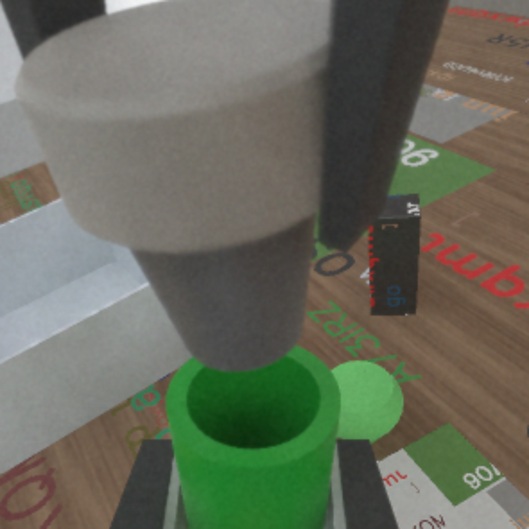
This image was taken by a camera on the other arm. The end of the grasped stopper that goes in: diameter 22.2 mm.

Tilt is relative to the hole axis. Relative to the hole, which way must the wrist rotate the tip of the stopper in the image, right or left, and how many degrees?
Left, 6.9 degrees

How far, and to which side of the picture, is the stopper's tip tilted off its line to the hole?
6.9° to the right

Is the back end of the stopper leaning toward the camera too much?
Yes

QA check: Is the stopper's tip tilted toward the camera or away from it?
The tip is tilted 3.0° away from the camera.

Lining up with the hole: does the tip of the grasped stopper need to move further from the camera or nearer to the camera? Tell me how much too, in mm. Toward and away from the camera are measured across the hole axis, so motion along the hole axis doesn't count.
3.8 mm further
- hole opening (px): (253,394)
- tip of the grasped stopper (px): (243,326)
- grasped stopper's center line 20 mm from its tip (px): (216,196)
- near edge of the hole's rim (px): (255,449)
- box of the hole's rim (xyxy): [186, 350, 320, 448]
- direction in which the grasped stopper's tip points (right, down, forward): [0.12, 0.69, 0.71]
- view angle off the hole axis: 42.8°
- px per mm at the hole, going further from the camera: 4.4
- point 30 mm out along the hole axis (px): (249,236)
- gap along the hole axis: 18.2 mm
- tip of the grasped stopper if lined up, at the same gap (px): (251,309)
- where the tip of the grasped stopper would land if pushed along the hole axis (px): (246,412)
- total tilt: 7.5°
